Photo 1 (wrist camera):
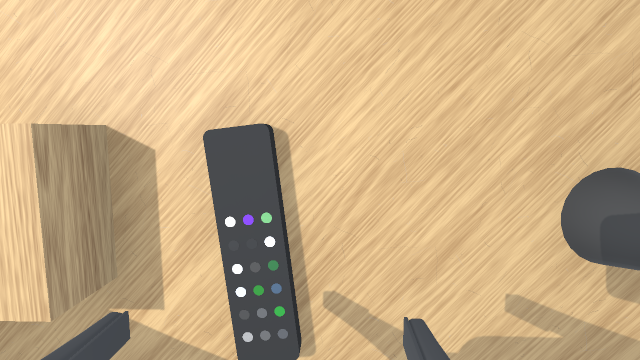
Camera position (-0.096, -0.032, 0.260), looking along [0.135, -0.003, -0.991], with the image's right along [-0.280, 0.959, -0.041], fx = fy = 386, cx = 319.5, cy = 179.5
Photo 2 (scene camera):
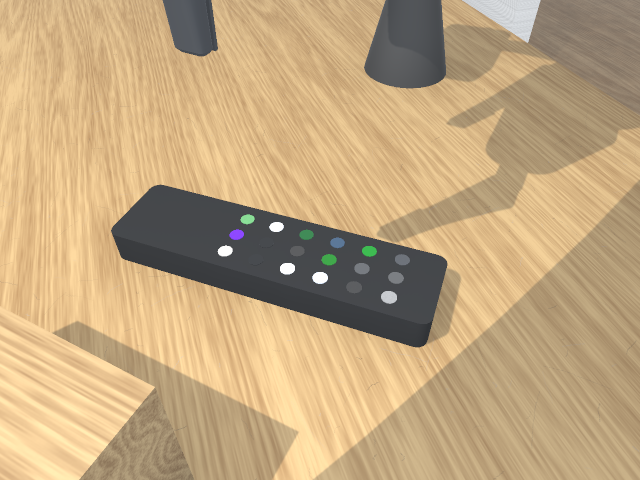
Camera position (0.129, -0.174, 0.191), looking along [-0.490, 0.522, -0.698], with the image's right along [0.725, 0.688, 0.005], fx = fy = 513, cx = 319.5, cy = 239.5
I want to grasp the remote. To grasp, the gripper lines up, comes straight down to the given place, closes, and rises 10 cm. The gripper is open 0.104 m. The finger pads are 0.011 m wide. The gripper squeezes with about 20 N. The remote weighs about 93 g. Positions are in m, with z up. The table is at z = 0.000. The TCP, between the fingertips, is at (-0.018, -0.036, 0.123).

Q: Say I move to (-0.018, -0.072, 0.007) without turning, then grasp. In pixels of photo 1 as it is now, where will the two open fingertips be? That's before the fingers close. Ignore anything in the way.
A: (170, 224) and (323, 225)

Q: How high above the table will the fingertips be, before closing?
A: 0.007 m

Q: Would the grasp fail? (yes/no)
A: no

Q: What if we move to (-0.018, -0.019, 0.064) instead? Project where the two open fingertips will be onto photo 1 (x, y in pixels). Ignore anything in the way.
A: (220, 278) and (416, 281)

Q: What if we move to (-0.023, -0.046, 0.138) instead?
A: (83, 325) and (388, 332)

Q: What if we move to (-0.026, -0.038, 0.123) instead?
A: (130, 304) and (405, 310)
